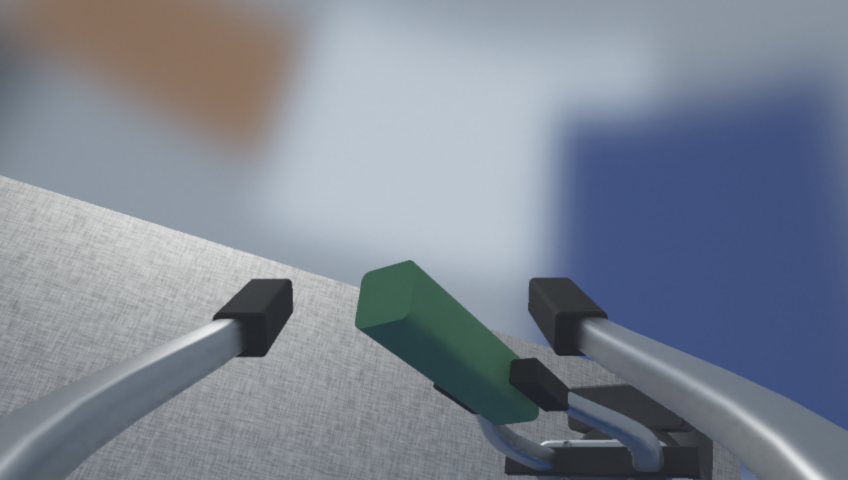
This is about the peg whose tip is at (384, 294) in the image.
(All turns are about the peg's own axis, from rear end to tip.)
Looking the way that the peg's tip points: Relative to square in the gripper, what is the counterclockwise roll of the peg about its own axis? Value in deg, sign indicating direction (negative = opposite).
-5

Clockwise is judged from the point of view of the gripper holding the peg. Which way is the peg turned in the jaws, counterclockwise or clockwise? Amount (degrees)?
Clockwise, 5 degrees

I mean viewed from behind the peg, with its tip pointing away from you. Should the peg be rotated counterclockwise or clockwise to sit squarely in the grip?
Counterclockwise
